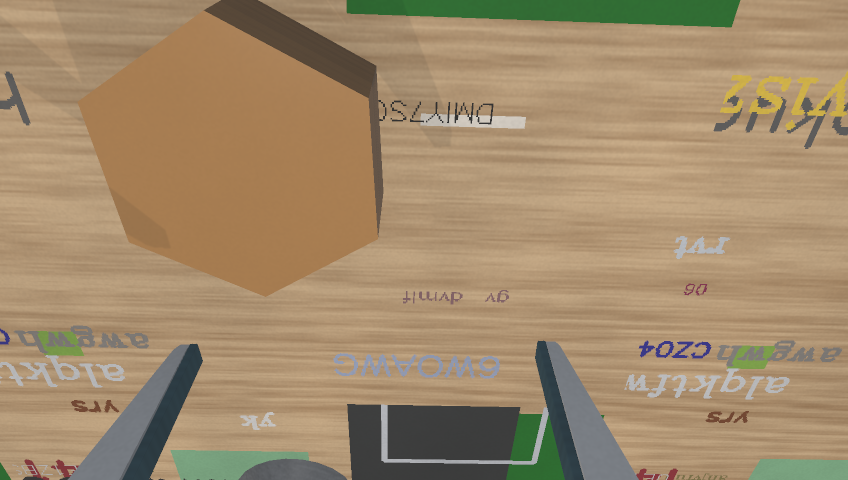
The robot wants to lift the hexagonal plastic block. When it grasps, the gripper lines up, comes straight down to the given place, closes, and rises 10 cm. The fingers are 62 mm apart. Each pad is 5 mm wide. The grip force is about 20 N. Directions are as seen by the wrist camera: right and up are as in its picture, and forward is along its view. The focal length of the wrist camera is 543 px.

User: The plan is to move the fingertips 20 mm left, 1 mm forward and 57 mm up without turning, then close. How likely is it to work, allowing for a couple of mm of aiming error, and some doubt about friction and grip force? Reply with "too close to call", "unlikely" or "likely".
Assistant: unlikely
